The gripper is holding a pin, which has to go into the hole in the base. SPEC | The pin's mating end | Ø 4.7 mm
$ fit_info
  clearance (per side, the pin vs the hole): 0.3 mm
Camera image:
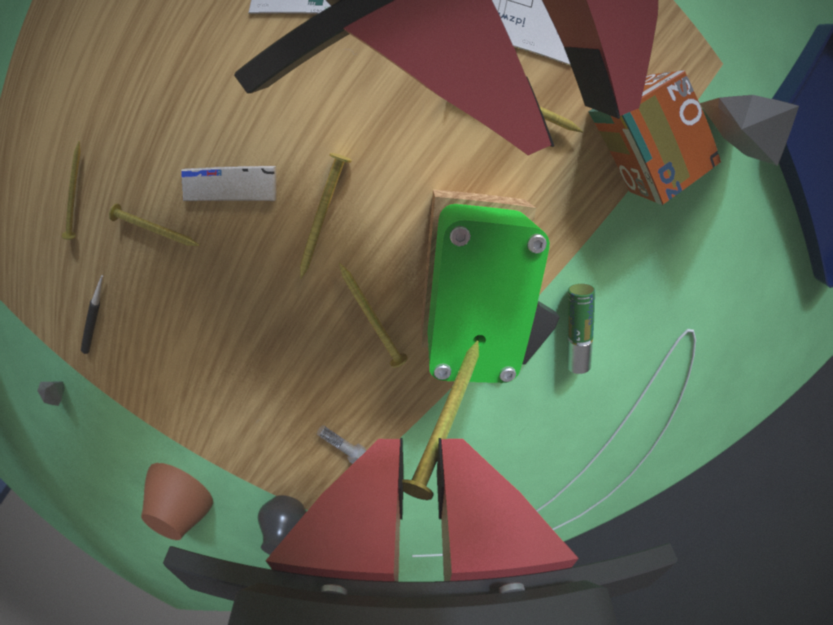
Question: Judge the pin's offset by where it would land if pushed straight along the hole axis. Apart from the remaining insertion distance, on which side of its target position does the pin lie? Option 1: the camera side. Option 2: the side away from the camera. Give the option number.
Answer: 1
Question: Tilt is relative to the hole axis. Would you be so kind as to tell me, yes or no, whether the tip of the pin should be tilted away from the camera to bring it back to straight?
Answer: Yes
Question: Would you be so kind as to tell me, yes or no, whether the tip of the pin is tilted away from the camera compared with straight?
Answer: No
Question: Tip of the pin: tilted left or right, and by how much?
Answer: Right by 25°
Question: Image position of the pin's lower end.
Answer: (477, 341)
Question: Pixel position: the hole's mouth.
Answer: (479, 340)
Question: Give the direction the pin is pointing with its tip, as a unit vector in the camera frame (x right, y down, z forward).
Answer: [0.37, -0.61, 0.70]
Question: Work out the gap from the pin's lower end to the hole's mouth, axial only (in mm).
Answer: 6 mm
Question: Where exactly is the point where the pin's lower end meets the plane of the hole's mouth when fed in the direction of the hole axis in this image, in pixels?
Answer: (475, 333)
